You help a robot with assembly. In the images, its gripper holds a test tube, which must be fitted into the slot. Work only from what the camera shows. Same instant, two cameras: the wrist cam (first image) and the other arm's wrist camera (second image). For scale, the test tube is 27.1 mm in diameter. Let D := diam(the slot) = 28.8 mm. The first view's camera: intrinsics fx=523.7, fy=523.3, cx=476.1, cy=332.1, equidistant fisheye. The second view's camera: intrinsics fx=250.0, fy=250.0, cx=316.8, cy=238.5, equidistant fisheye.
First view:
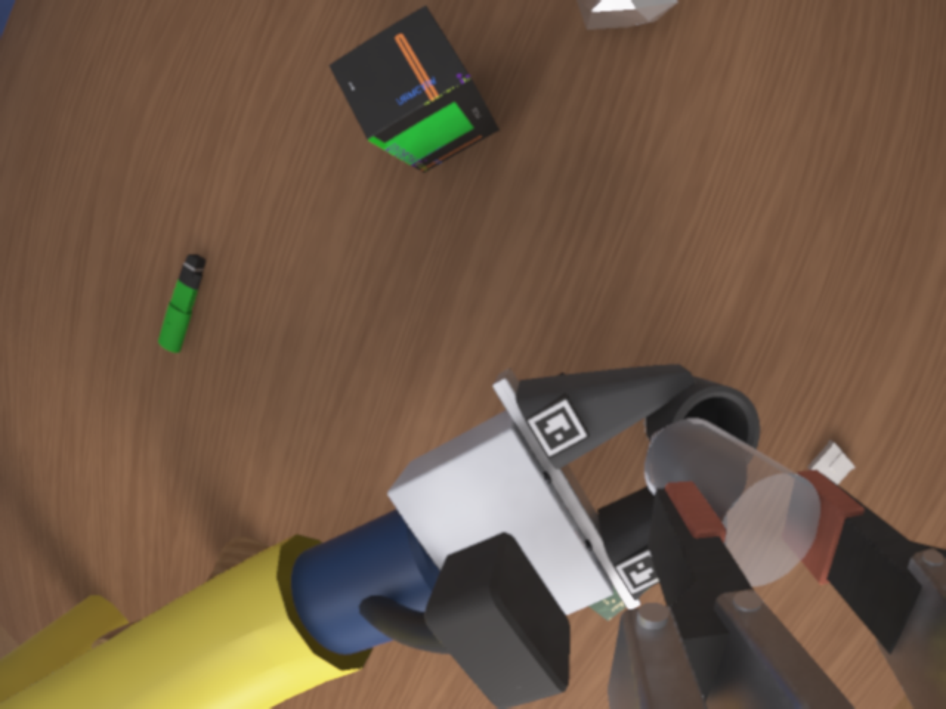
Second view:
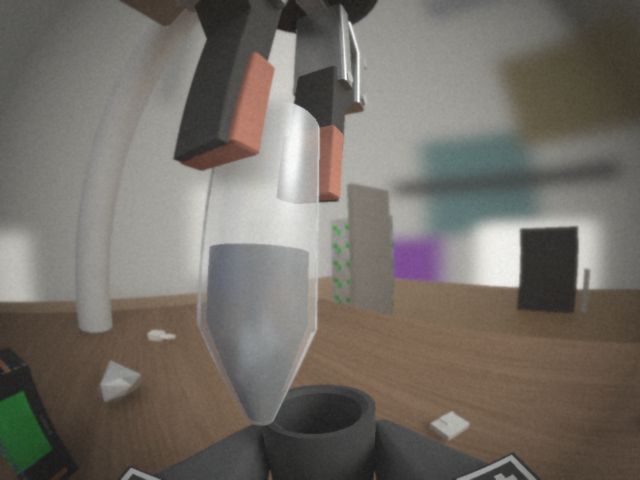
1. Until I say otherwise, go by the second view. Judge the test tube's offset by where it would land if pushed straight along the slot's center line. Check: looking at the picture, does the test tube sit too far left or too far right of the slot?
Too far left
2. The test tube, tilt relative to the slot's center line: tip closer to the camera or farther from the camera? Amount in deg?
0.9° closer
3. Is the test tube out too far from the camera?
No
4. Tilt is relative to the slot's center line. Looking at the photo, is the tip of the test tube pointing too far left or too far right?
It's pointing too far left.
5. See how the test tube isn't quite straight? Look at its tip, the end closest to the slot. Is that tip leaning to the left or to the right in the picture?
Left
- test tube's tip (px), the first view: (659, 440)
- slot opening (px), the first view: (716, 436)
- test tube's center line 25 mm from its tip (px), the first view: (687, 463)
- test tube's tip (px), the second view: (259, 418)
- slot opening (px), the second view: (317, 406)
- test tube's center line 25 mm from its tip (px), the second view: (257, 323)
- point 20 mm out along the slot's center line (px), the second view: (313, 351)
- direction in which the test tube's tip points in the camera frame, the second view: [-0.01, 0.98, -0.19]
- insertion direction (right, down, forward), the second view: [0.06, 0.99, -0.16]
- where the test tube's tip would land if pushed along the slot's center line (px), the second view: (264, 442)
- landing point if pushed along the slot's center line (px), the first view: (653, 435)
